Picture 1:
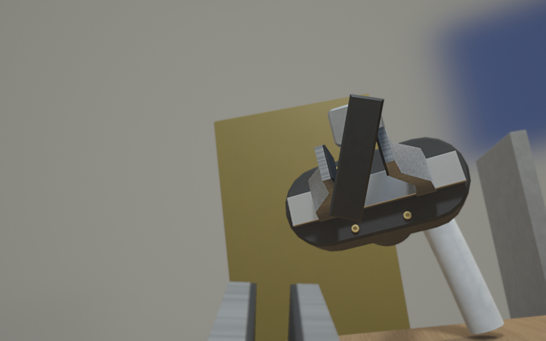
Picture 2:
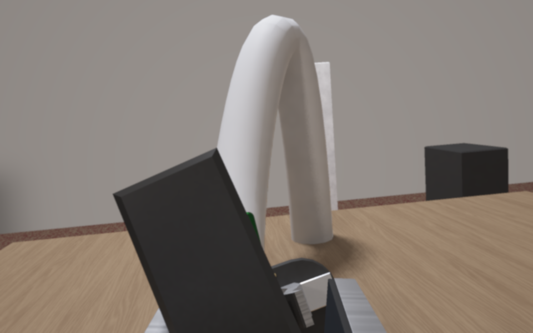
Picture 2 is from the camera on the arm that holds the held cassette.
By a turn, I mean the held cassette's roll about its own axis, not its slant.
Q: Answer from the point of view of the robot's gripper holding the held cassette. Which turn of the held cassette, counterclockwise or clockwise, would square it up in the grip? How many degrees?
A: Clockwise, 27 deg
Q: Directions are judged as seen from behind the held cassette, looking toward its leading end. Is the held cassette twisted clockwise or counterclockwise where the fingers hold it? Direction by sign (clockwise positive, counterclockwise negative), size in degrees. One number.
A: -27
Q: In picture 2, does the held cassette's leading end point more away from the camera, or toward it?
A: Away
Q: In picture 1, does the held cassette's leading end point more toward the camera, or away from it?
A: Toward
